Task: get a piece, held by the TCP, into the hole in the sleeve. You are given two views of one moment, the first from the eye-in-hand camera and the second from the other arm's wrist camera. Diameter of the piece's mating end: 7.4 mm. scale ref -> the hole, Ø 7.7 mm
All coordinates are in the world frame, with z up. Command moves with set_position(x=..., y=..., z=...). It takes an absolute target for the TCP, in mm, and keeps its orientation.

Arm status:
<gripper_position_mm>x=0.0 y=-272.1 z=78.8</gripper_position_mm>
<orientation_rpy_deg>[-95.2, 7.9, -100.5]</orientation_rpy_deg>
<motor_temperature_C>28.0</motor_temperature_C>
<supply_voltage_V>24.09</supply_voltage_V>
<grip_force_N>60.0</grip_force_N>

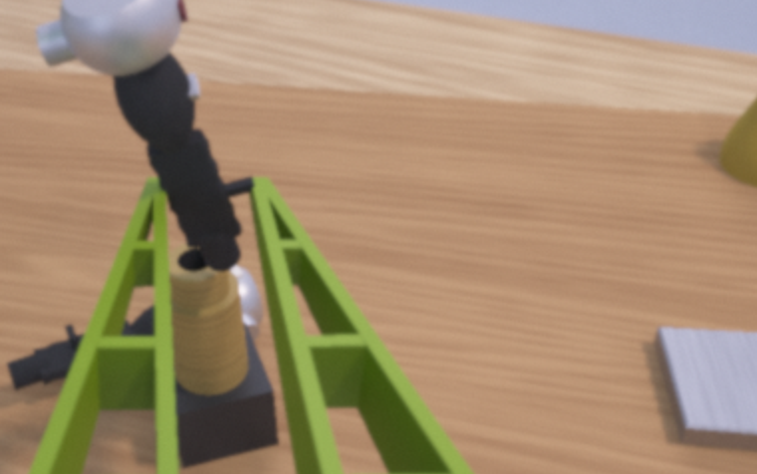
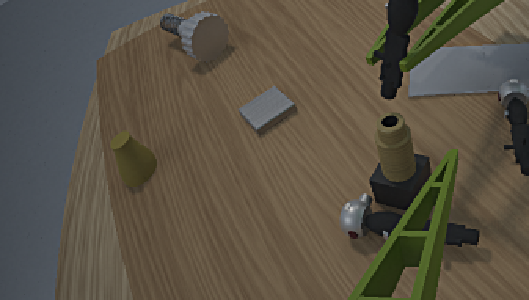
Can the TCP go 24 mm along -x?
set_position(x=-24.0, y=-272.1, z=78.8)

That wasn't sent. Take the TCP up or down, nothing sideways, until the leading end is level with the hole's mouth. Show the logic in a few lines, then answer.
Now at x=0.0 y=-272.1 z=78.8
Move by x=0.0 y=0.0 z=-6.8
x: 0.0 + 0.0 = 0.0
y: -272.1 + 0.0 = -272.1
z: 78.8 - 6.8 = 72.0
Final answer: set_position(x=0.0, y=-272.1, z=72.0)
